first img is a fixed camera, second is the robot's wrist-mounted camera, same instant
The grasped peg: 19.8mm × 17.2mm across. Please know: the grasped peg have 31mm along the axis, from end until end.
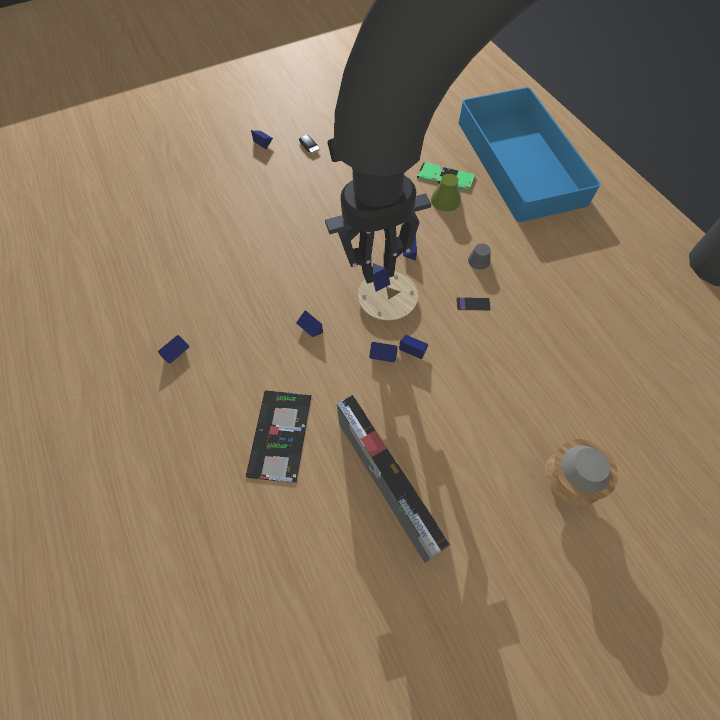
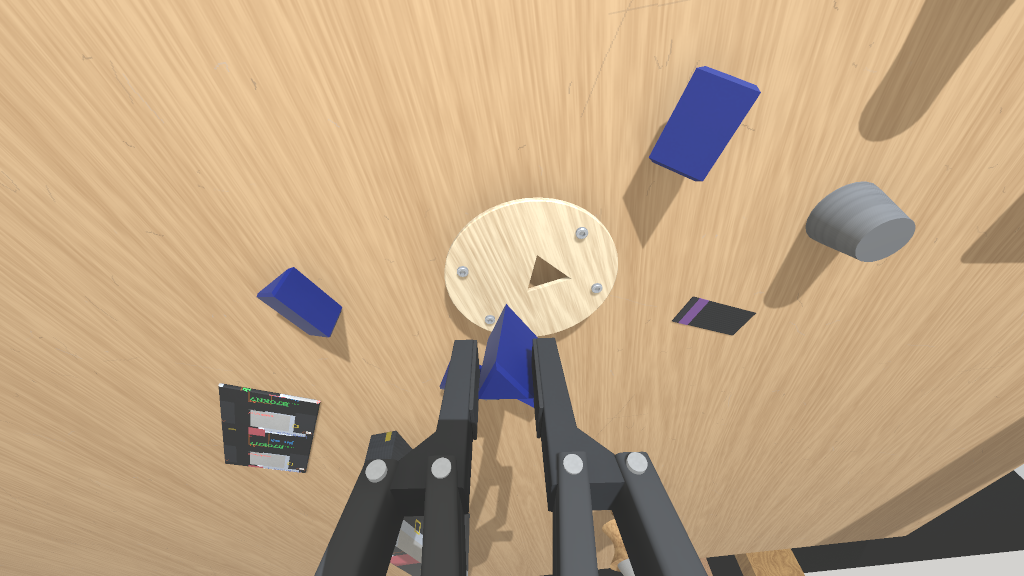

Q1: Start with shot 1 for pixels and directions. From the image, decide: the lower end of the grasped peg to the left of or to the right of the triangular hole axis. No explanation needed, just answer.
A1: Left

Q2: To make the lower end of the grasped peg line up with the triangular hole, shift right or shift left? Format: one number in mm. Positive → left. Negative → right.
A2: -13.6

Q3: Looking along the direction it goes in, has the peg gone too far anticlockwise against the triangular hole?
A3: No

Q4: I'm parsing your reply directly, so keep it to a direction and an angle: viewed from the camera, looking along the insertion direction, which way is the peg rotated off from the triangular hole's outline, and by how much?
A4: clockwise 11°

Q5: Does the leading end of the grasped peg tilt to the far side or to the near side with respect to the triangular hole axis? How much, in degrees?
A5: 2 degrees to the near side

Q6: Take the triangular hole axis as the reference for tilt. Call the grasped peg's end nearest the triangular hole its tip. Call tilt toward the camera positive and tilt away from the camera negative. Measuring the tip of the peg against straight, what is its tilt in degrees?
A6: +2°

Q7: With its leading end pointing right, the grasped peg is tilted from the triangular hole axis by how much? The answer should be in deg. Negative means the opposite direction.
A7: +10

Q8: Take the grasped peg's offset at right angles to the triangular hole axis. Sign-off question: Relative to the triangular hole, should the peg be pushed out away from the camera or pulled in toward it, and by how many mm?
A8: Out away from the camera, 9.6 mm

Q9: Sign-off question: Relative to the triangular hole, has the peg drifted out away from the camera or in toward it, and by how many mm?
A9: In toward the camera, 9.6 mm
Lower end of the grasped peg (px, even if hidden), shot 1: (381, 285)
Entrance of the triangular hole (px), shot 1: (391, 292)
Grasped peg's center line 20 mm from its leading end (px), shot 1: (378, 274)
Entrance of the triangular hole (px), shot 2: (545, 275)
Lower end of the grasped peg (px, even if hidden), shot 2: (510, 325)
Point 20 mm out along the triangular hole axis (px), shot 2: (551, 307)
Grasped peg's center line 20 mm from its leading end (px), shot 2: (505, 363)
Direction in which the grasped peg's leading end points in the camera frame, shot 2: [0.10, -0.56, 0.82]
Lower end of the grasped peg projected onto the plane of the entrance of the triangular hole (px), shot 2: (507, 283)
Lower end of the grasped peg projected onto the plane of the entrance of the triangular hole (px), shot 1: (380, 298)

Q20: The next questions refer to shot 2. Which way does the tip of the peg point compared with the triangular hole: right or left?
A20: Right

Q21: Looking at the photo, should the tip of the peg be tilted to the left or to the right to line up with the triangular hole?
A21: To the left.
